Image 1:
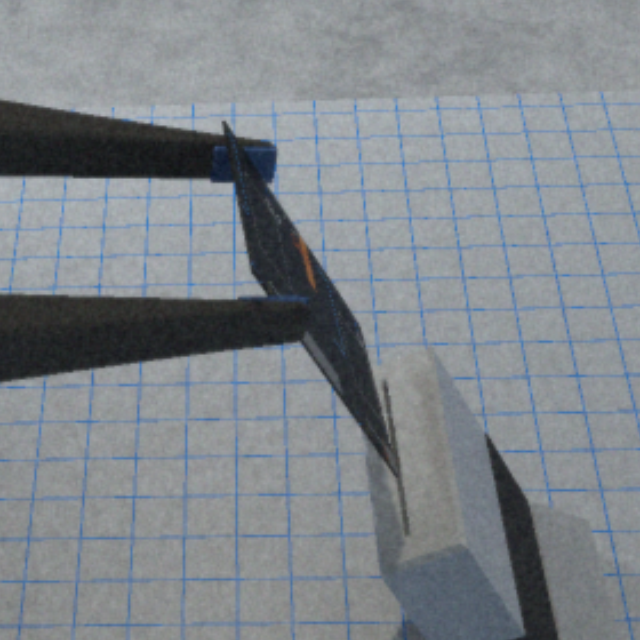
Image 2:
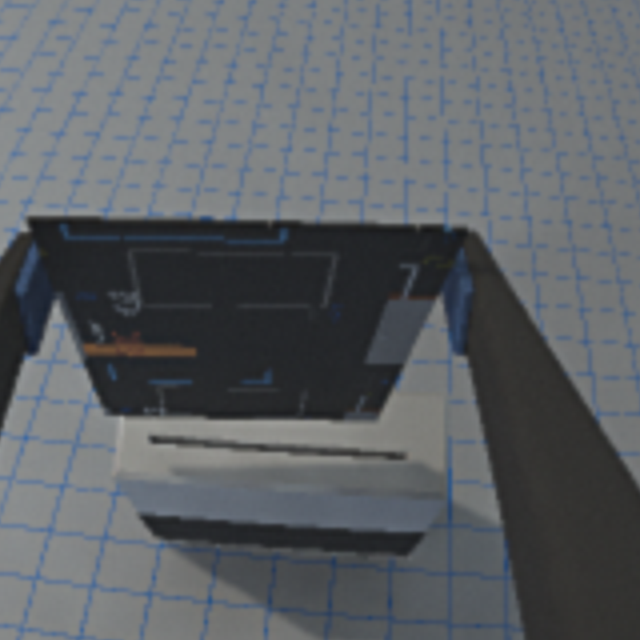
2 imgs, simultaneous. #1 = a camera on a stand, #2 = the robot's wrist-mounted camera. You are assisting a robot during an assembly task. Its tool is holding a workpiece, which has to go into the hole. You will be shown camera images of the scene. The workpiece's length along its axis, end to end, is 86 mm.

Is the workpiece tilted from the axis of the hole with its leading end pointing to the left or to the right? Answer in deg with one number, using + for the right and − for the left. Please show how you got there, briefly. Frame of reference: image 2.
Leading end at [241, 417]
50 mm back along its center line: [244, 328]
If it were straight, that would be at [226, 328]
The difference has a component of 17.5 px to the right
At about 6.57 px/mm, that's 17.5 / 6.57 = 2.7 mm
Its tail end leans asin(2.7 / 50) = 3° that way, so its leading end points to the left
So: -3

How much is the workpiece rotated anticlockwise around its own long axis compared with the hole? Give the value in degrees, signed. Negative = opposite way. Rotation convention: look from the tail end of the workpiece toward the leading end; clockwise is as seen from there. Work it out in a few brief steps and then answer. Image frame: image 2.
Across its leading end, its midline runs from [112, 414] to [370, 419]
Matched to the hole, that would run from [113, 406] to [370, 427]
So it's rolled about 4° anticlockwise
So: +4

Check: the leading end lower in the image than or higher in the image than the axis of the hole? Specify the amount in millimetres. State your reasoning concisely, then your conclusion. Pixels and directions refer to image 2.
Leading end at [241, 417], hole at [278, 448]
Gap along the axis ≈ 14.8 mm
Pushed straight in, it lands at [244, 436]
Its miss has a component of 11.7 px toward the top of the picture
Scale that way ≈ 4.58 px/mm
Offset = 11.7 / 4.58 = 2.6 mm
So: 2.6 mm higher
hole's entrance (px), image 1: [394, 453]
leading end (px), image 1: [377, 398]
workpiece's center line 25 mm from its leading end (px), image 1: [339, 343]
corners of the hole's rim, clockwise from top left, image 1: [381, 382], [386, 381], [408, 531], [403, 532]
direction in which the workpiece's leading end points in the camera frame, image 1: [0.47, 0.63, 0.62]
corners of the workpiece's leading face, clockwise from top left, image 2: [112, 412], [370, 417], [370, 421], [112, 416]
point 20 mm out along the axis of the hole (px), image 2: [276, 423]
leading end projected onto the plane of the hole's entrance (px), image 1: [398, 431]
